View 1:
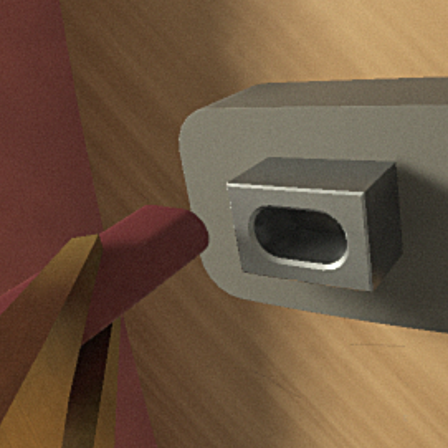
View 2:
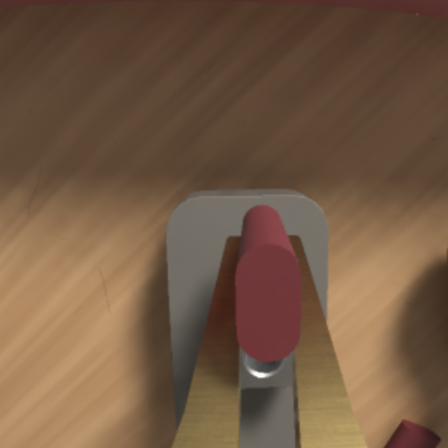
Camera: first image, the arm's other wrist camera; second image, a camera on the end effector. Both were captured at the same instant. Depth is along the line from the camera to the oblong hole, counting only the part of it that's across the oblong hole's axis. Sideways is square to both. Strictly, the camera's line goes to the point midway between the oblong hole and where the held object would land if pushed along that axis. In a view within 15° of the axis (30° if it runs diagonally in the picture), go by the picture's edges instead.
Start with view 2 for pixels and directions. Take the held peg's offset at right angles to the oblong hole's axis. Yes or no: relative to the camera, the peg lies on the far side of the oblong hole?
No
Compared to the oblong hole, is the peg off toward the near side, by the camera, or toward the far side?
Toward the near side, 25 mm.
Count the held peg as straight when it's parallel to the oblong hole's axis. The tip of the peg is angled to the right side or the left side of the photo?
It is angled to the right side.
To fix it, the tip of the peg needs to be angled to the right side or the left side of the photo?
It needs to be angled to the left side.
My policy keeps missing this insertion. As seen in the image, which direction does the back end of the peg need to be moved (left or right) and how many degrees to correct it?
Right, 3 degrees
